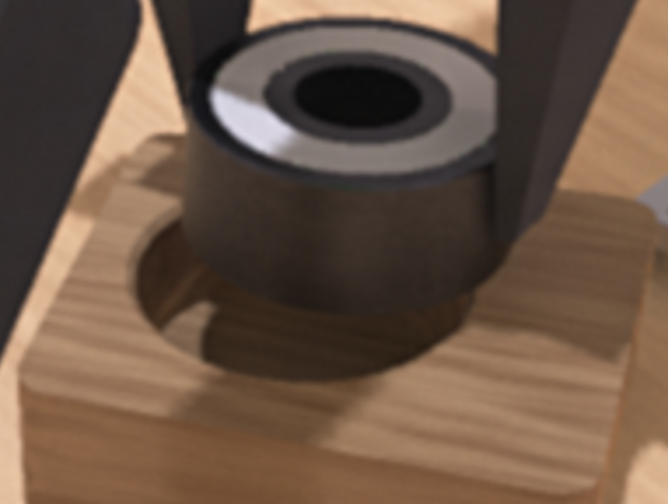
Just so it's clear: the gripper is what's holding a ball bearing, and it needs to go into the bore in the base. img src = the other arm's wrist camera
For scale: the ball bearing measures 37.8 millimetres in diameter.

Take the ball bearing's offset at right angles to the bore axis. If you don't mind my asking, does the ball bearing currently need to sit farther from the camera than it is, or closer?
closer
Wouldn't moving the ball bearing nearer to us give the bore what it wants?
Yes
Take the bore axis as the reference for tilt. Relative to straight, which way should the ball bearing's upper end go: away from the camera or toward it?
Its upper end should go toward the camera.
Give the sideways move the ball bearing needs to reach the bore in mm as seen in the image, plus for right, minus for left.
-5.0 mm
